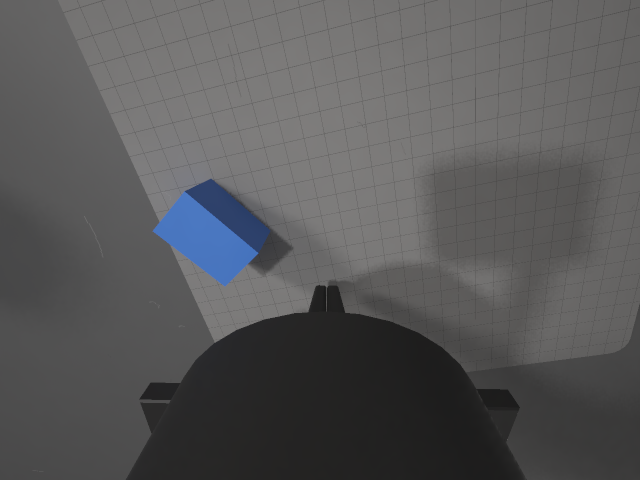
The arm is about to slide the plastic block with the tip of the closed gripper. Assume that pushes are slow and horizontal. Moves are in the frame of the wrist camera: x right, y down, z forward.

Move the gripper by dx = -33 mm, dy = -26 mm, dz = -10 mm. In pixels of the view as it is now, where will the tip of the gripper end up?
[253, 236]

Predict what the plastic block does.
It slides, and turns counterclockwise by about 15° (seen from above).
